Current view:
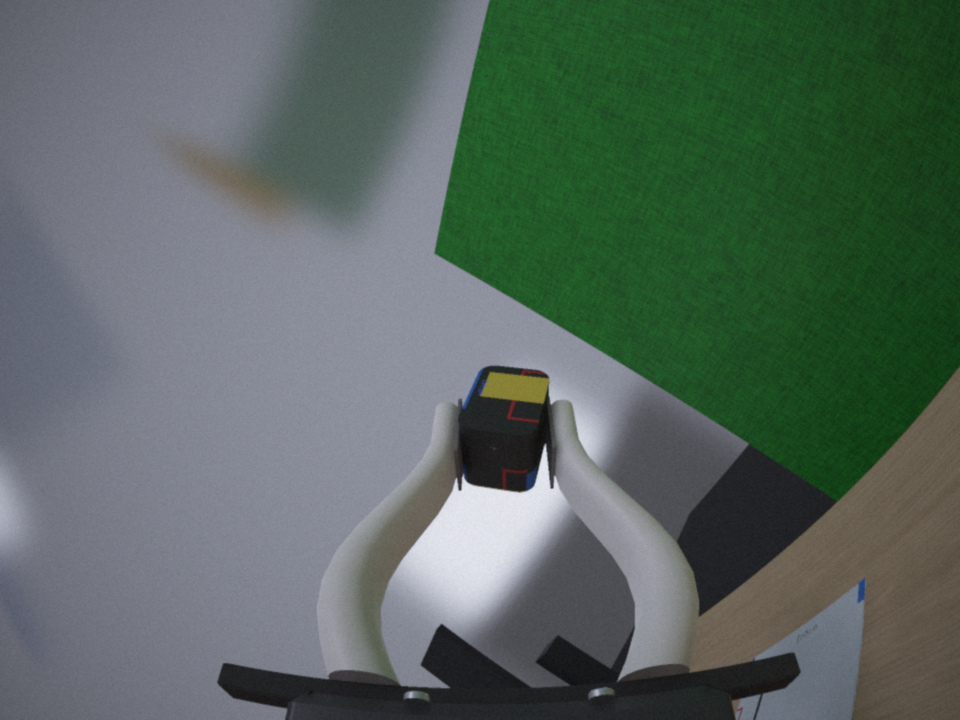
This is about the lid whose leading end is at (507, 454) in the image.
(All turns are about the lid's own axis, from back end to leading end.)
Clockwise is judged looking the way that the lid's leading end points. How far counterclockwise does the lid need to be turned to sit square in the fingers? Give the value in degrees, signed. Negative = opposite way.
13
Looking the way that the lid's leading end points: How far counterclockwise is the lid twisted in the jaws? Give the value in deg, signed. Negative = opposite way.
-13
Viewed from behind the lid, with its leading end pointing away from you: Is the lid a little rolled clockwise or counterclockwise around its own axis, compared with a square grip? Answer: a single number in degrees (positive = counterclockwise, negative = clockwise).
-13
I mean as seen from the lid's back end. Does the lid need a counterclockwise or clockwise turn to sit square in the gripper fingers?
Counterclockwise
